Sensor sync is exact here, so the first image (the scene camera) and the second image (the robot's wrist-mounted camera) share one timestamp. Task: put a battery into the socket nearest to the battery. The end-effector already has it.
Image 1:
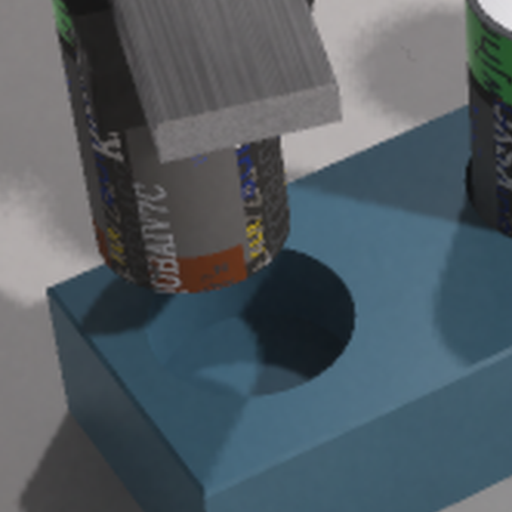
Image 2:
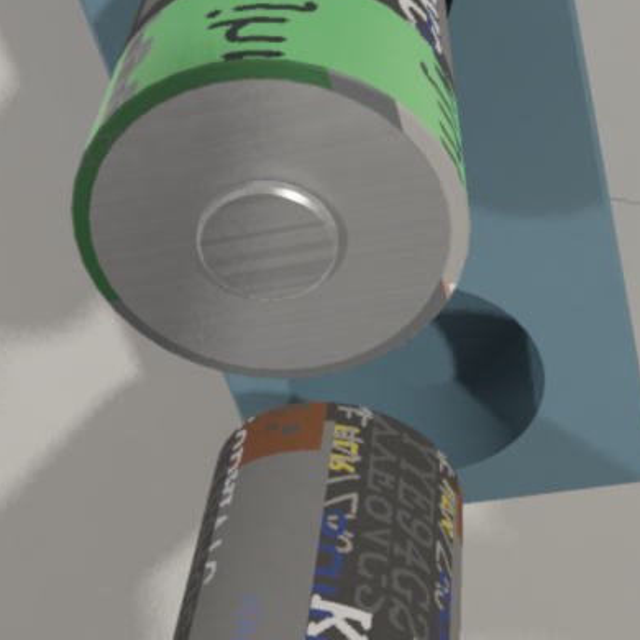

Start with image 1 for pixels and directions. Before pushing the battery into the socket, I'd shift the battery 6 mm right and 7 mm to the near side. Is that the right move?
No. Swing the battery's rear end 4.5 degrees to the near side, pivoting on its tip. Then make that move, and guide it straight in.
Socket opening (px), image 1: [251, 319]
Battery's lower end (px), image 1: [194, 230]
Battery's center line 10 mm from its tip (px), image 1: [184, 172]
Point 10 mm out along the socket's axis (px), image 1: [245, 268]
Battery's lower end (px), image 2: [337, 490]
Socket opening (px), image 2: [415, 383]
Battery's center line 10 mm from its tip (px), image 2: [326, 574]
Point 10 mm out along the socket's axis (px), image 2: [418, 455]
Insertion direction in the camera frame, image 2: [0.07, -0.46, 0.88]
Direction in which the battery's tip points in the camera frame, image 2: [0.15, -0.46, 0.87]
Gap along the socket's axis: 11 mm
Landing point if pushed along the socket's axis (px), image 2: [340, 411]
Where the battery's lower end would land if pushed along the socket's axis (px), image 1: [201, 286]
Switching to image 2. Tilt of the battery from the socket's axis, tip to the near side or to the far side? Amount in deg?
Near side, 0.2 degrees
